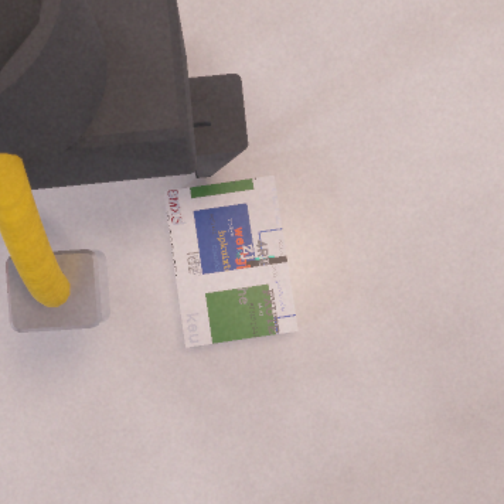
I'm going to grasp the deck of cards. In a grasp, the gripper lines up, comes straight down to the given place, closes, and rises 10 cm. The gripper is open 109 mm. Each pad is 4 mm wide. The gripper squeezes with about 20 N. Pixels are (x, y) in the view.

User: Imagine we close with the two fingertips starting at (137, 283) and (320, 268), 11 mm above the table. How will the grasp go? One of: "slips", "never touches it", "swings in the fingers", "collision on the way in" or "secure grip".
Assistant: secure grip
